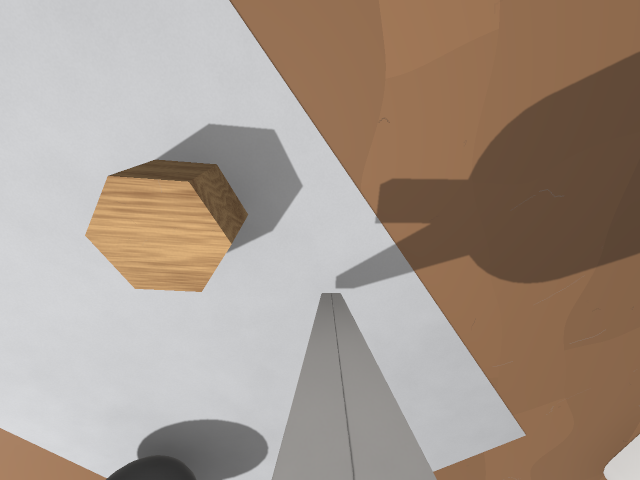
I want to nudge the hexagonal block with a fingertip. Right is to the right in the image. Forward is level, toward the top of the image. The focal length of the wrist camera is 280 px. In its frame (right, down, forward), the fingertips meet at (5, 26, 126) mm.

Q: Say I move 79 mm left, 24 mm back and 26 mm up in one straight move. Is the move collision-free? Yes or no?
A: Yes
